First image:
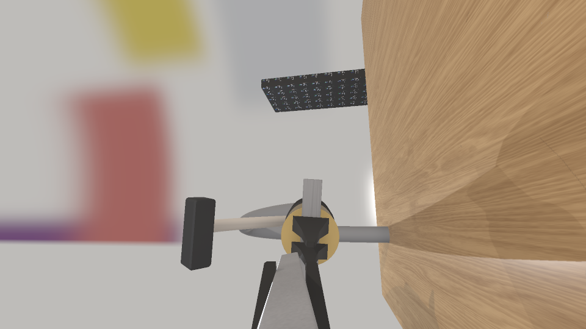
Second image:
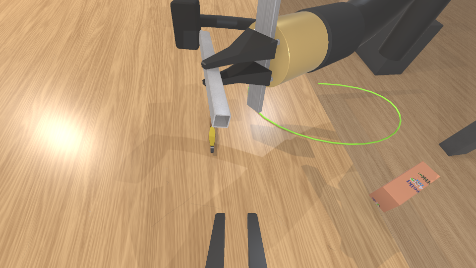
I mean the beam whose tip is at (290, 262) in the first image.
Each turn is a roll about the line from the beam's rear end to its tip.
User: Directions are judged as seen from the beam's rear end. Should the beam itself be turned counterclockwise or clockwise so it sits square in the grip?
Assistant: clockwise

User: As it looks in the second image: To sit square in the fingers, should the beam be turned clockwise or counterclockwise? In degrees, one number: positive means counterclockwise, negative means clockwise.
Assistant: 11
